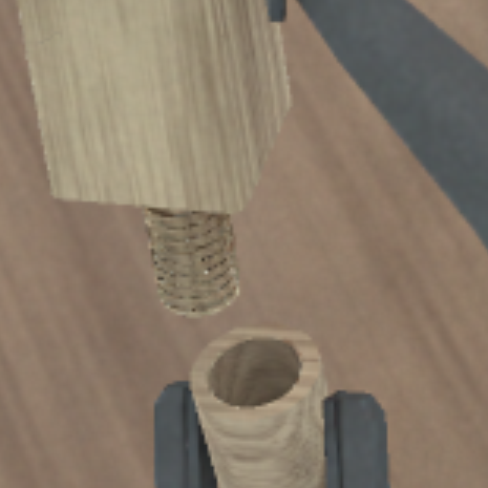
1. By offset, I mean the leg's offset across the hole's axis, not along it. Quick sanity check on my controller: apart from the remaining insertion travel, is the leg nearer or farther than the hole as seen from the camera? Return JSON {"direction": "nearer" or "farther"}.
{"direction": "farther"}
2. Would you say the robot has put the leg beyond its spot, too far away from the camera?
Yes
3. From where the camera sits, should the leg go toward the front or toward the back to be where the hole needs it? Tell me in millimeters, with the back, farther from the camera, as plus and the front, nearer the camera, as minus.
-4.9 mm
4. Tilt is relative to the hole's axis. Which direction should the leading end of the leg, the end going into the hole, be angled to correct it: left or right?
right
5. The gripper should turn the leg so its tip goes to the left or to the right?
So the tip goes to the right.
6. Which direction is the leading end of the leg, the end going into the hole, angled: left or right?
left
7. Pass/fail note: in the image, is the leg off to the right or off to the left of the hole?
Off to the left
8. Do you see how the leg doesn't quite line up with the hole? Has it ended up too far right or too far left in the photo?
It's ended up too far left.
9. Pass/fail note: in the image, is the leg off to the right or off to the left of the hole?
Off to the left
